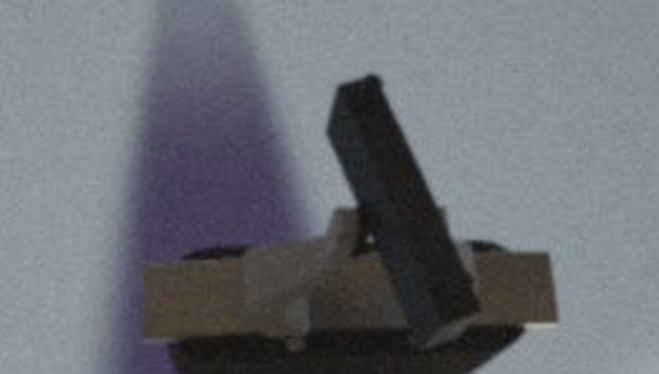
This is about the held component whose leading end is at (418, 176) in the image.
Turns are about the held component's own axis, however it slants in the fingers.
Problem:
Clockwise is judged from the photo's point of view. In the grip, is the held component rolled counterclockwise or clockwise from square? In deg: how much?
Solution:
17° counterclockwise
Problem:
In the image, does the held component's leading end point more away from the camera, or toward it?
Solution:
Toward
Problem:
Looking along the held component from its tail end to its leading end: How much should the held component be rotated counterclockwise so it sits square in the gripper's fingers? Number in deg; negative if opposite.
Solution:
17
